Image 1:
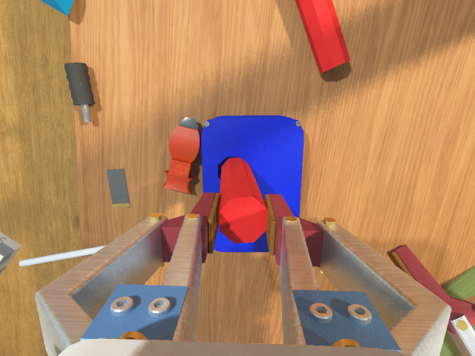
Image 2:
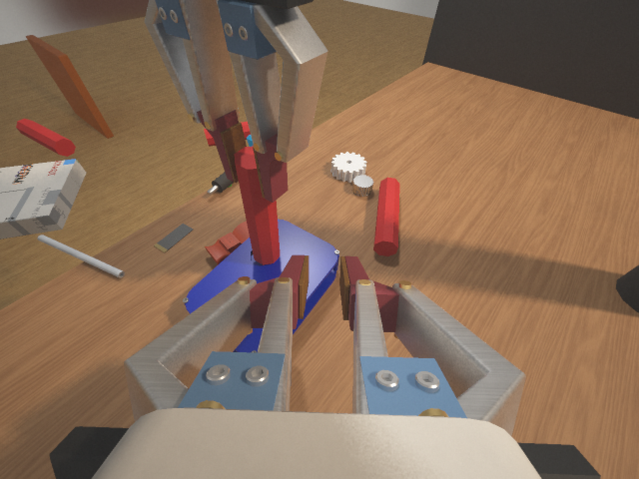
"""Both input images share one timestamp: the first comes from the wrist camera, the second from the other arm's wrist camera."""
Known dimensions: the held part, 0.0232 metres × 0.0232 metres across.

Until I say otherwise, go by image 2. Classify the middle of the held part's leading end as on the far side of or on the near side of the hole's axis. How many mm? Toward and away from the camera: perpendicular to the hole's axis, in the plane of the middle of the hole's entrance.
2 mm to the near side

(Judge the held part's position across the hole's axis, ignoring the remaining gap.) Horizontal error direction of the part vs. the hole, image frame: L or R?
R

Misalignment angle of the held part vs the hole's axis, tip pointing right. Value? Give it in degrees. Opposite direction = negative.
-2

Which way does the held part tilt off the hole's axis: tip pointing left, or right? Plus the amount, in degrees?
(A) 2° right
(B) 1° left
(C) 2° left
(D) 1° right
C

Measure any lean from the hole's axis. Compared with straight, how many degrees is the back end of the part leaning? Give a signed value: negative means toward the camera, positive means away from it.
-2°

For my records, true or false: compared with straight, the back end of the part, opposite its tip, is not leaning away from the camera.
True
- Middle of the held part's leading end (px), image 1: (235, 171)
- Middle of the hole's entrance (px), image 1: (232, 171)
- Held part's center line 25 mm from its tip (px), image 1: (236, 178)
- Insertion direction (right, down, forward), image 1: [0.01, -0.26, 0.97]
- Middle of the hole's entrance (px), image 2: (264, 254)
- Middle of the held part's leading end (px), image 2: (266, 253)
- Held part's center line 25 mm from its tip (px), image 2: (264, 236)
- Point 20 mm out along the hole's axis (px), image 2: (261, 240)
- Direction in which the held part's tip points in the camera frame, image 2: [-0.07, 0.62, 0.78]
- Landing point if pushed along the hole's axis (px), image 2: (267, 255)
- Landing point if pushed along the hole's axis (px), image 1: (235, 170)
